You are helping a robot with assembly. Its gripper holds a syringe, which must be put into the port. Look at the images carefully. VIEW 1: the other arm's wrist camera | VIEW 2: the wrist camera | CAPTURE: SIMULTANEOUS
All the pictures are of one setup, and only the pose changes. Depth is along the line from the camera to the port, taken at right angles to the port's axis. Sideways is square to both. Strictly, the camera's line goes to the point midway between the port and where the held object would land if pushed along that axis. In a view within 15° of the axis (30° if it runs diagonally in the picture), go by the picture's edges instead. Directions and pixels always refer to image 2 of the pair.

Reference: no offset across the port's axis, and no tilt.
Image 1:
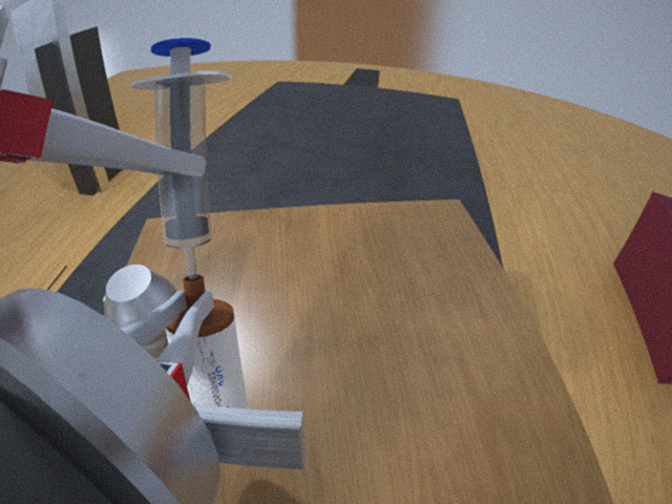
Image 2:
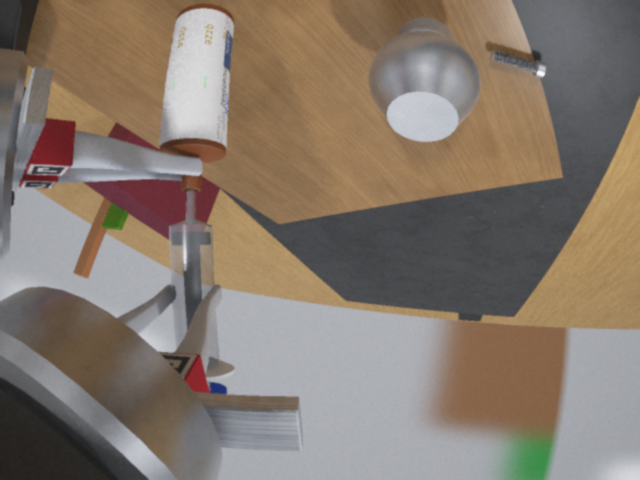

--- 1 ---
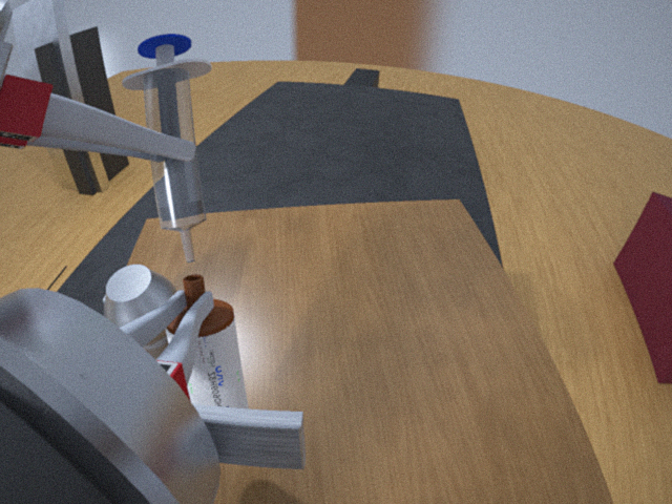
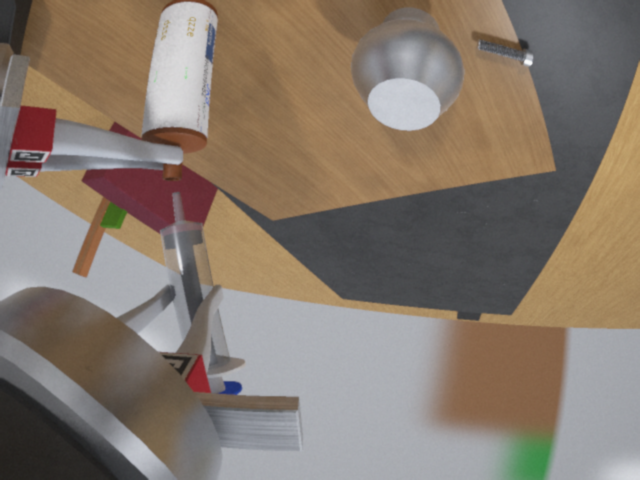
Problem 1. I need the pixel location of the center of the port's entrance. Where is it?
(172, 179)

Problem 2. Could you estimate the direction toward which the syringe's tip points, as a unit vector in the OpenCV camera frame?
[-0.19, -0.98, 0.04]
